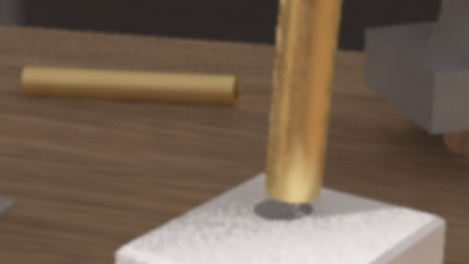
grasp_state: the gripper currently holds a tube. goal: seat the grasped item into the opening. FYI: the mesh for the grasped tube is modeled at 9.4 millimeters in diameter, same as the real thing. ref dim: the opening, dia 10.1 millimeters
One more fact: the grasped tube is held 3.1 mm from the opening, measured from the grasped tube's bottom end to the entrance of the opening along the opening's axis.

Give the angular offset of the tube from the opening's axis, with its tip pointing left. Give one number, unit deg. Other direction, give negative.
5
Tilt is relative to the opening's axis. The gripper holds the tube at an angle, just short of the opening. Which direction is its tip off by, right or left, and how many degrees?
Left, 5 degrees
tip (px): (292, 191)
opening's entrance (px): (282, 209)
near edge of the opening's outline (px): (282, 221)
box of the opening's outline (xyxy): [252, 197, 312, 221]
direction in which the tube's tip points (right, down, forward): [-0.05, 0.90, 0.44]
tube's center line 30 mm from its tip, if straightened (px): (293, 12)
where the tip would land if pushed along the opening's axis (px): (292, 209)
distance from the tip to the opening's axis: 1.6 mm
